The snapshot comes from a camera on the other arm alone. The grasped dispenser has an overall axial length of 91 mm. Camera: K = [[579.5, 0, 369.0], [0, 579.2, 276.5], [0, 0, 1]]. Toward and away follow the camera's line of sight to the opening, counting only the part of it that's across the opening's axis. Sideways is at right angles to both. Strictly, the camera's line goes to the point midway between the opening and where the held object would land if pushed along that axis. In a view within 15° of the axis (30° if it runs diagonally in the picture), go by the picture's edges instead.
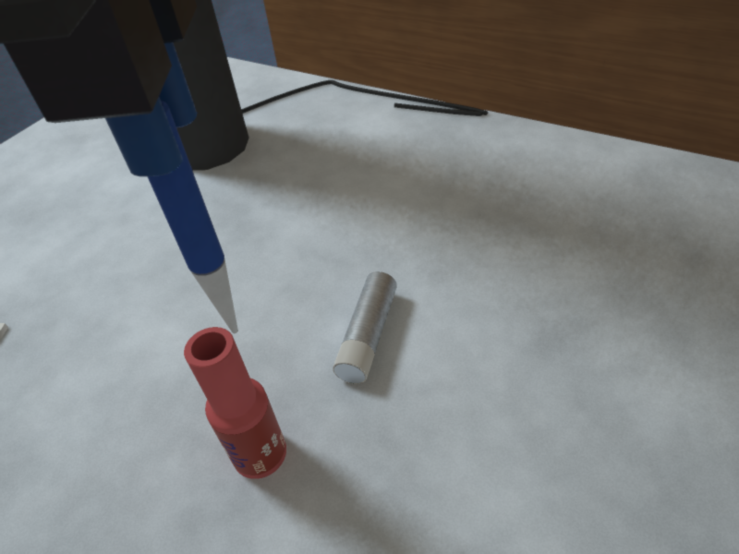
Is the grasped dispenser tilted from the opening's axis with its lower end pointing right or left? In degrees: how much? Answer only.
0°
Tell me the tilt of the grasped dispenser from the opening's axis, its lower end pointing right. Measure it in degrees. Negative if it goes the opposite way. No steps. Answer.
0
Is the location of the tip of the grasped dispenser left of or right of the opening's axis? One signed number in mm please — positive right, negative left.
11
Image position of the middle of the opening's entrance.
(208, 346)
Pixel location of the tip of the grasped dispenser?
(235, 331)
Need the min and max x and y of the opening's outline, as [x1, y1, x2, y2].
[191, 332, 226, 360]
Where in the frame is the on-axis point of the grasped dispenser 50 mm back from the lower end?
(193, 229)
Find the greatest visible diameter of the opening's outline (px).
37 px
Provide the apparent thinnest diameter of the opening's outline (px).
26 px
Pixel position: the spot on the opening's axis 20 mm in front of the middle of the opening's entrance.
(192, 311)
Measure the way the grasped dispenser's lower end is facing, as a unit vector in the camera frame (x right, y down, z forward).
[0.09, 0.69, 0.72]
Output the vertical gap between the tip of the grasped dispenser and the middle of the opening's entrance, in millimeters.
7 mm
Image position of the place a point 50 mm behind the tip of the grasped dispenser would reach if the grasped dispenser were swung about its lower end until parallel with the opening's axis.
(193, 228)
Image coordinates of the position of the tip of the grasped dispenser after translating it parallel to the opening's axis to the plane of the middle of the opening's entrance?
(239, 343)
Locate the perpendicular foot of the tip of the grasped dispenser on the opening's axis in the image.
(203, 334)
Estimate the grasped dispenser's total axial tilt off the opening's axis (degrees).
0°
